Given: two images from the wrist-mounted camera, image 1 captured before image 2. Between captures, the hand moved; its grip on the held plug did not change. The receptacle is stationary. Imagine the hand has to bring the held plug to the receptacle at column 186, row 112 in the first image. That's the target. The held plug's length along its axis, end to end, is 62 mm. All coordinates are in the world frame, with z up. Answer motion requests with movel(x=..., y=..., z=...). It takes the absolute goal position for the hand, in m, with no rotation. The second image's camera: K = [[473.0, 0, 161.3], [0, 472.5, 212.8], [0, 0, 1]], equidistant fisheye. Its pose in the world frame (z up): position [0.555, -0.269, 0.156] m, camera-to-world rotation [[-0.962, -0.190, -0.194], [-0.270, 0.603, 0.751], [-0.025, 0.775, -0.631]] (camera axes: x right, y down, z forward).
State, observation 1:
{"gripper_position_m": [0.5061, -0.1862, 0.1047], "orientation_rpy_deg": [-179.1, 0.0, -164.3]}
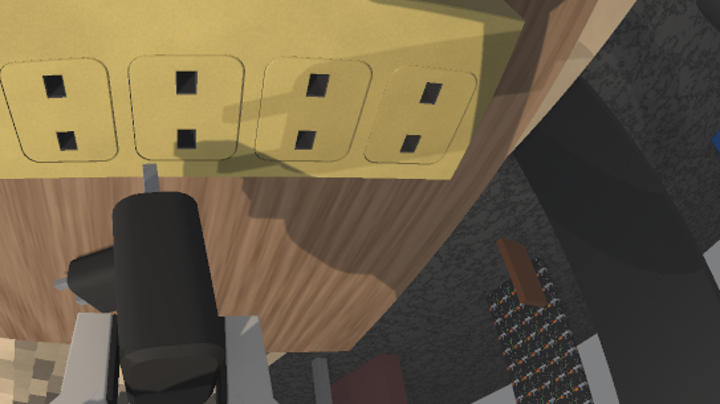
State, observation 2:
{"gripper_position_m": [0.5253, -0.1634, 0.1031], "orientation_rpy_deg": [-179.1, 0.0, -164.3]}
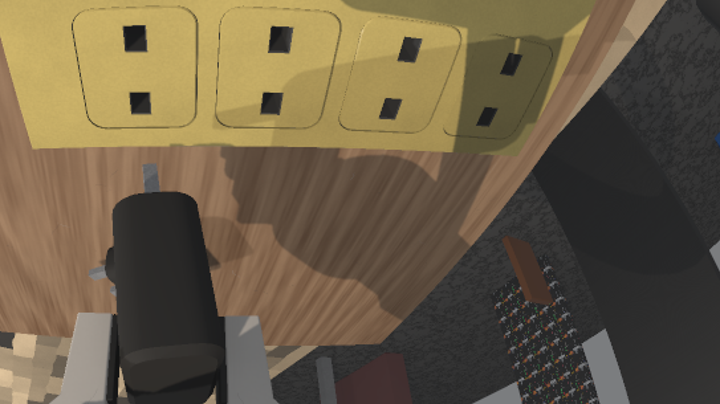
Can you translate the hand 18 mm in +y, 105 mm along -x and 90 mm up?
movel(x=0.4203, y=-0.1454, z=0.1931)
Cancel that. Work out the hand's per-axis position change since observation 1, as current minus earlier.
[0.0192, 0.0228, -0.0016]
